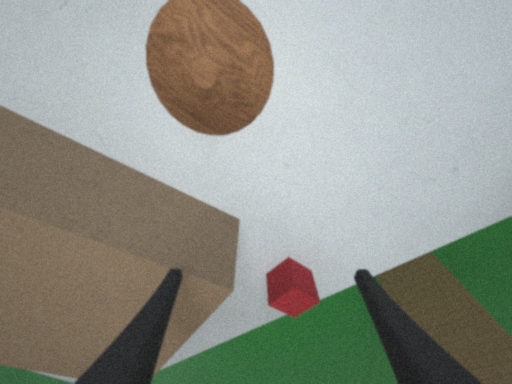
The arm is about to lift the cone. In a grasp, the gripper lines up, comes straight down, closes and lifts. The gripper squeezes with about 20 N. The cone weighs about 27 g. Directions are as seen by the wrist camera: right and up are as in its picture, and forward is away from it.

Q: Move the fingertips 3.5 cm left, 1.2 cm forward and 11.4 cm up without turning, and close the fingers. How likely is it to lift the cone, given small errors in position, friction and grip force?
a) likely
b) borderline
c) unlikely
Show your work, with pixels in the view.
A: Open fingertips: (130, 75) and (288, 79)
Their height above the table: 0.7 cm
Way in: clear.
The fingers overlap it by 1.6 cm from their tips.
They meet a corner or a slope.
That's too steep for friction to hold.
Answer: c

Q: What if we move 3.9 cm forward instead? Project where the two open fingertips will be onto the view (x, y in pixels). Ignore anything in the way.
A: (200, 252) and (330, 253)

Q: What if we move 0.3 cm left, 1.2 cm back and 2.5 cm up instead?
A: (168, 230) and (360, 232)
